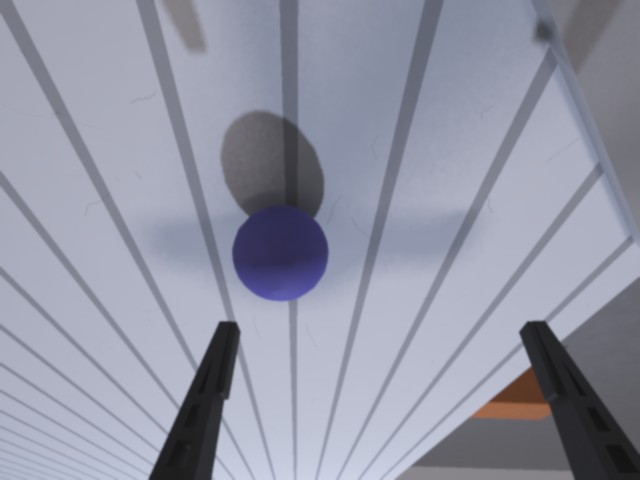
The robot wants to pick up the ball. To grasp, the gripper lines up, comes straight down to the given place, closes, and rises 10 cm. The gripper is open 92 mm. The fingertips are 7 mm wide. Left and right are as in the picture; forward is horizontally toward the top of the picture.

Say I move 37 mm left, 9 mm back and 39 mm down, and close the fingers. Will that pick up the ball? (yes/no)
yes

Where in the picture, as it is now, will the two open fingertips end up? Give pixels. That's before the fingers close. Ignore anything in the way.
[171, 251] and [389, 249]

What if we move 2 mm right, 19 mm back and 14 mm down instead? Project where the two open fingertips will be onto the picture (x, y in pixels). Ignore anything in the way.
[257, 316] and [492, 316]

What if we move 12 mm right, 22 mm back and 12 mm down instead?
[282, 326] and [517, 326]

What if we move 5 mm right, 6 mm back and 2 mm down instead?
[256, 330] and [527, 330]

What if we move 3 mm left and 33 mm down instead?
[244, 250] and [482, 248]
